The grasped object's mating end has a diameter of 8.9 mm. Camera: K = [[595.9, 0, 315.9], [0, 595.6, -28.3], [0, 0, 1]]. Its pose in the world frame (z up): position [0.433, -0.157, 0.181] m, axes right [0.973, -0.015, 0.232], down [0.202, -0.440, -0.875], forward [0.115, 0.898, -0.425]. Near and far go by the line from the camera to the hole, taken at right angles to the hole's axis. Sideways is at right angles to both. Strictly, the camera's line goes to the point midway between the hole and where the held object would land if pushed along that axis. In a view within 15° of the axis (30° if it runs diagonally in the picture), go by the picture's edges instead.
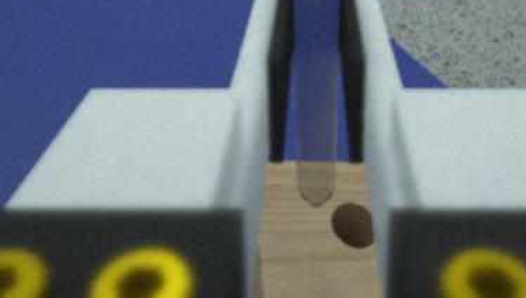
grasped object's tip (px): (316, 204)
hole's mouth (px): (354, 224)
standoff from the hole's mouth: 9 mm
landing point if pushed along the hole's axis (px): (307, 223)
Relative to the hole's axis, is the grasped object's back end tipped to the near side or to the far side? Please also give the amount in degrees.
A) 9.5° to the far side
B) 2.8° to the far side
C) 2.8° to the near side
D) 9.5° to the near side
D
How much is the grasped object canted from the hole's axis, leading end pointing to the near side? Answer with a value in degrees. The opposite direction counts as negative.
-9.5
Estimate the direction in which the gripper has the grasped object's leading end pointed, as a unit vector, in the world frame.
[0.23, 0.22, -0.95]
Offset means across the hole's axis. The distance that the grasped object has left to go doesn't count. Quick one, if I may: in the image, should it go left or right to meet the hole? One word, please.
right
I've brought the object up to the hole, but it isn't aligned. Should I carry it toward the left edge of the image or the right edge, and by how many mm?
The right edge, 11 mm
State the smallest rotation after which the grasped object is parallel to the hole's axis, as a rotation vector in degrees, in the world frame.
[-3, 15, 3]
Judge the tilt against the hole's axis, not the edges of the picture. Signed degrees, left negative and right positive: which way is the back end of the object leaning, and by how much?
-12.5°
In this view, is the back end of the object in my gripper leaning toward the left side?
Yes
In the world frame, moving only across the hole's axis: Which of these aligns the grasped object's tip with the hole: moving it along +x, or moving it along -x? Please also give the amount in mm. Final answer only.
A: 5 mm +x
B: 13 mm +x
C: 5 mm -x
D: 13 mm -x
B
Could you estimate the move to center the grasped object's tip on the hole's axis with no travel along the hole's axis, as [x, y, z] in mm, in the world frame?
[12.8, 2.1, -0.1]
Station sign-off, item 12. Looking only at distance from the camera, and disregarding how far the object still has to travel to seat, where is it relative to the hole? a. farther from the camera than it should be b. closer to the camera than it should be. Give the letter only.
b
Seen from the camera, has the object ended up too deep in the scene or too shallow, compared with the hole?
Too shallow
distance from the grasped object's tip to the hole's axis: 13 mm
